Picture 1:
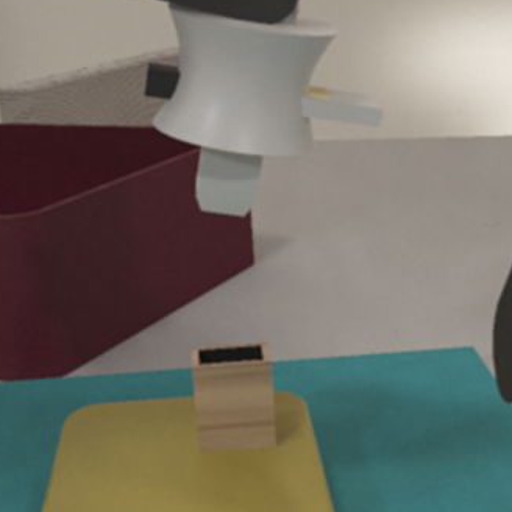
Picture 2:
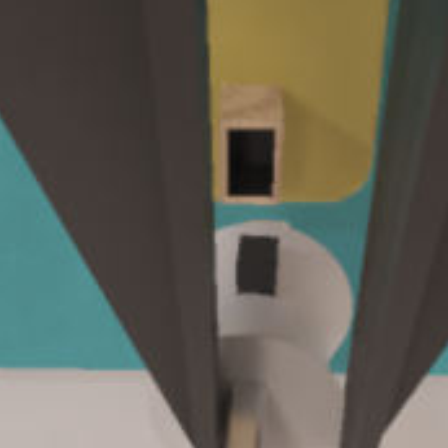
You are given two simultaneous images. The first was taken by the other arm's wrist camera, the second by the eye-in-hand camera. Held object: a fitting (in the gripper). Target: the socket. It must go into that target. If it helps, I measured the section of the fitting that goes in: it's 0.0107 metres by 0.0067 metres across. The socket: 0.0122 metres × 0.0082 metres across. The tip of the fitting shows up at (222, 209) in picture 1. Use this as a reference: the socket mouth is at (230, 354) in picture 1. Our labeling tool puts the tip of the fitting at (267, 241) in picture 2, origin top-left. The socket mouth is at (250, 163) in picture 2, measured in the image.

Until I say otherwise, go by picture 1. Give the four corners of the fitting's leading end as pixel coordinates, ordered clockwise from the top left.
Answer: (201, 202), (242, 207), (244, 216), (201, 210)
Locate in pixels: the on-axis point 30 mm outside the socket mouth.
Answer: (219, 200)
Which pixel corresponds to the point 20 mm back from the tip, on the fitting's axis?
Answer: (240, 101)
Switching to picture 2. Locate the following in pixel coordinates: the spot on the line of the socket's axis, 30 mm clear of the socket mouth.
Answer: (251, 245)
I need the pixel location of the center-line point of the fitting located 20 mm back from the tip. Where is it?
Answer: (257, 336)
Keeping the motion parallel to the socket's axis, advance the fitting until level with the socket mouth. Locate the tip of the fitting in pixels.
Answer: (265, 166)
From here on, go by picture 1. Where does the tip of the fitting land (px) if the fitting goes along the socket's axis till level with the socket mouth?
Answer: (232, 350)
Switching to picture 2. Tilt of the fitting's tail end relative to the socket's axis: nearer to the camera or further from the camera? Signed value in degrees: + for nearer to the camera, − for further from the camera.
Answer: -13
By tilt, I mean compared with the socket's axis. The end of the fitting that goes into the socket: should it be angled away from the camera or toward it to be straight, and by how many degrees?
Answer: Away from the camera, 13°
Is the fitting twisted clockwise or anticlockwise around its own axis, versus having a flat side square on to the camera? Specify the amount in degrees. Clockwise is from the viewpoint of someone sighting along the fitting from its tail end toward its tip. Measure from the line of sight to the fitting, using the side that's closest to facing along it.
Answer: 4° anticlockwise
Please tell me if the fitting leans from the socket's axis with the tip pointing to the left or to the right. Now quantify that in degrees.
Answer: 5° right
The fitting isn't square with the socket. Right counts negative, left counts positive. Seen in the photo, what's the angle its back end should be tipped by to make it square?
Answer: -5°
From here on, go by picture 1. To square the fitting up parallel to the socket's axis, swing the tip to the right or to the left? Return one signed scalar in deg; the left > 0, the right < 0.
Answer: -13
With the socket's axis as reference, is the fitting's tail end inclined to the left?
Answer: No
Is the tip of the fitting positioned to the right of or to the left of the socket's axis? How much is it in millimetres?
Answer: 0 mm
